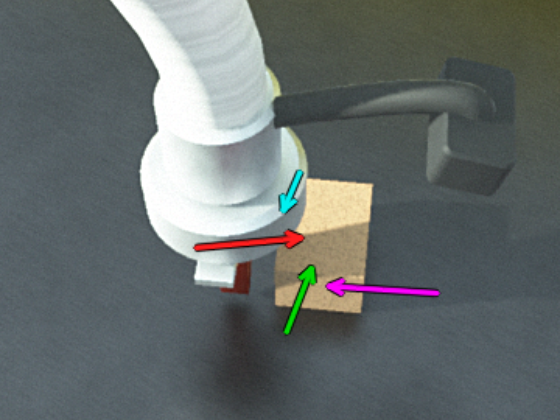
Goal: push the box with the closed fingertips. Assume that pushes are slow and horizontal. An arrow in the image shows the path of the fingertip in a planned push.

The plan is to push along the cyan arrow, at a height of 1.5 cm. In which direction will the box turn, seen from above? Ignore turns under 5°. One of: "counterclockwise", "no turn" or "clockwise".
counterclockwise
